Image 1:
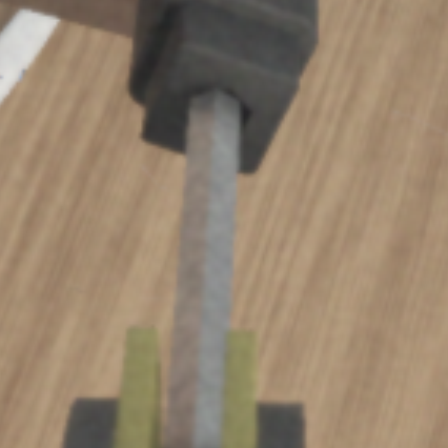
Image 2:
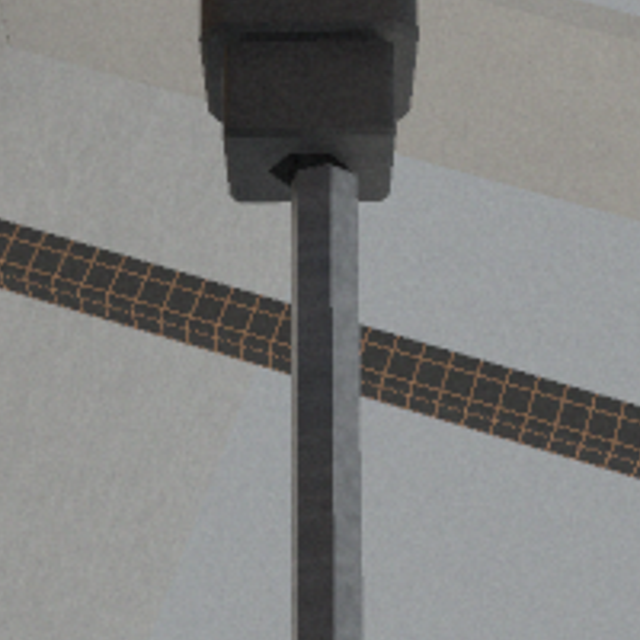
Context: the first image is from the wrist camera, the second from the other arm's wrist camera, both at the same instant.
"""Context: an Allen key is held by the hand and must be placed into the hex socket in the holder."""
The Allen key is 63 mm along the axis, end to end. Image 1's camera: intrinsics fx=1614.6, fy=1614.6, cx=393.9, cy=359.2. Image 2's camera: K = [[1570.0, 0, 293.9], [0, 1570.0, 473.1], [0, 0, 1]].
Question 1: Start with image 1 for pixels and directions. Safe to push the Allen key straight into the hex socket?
Not yet. Turn the Allen key 19° clockwise, as seen from its tail end. Shift the Allen key 1.0 mm away from the viewer. Then push it straight in.
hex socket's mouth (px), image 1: (219, 114)
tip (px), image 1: (215, 109)
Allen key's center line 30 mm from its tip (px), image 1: (197, 394)
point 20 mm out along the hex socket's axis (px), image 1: (209, 291)
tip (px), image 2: (323, 176)
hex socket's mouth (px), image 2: (309, 170)
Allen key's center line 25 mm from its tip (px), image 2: (326, 567)
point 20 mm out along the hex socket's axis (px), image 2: (310, 475)
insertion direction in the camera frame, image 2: [0.00, -0.96, 0.27]
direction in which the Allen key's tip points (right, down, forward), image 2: [0.00, -0.96, 0.27]
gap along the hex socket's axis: 0.7 mm
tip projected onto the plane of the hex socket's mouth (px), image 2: (323, 166)
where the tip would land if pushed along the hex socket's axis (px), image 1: (215, 103)
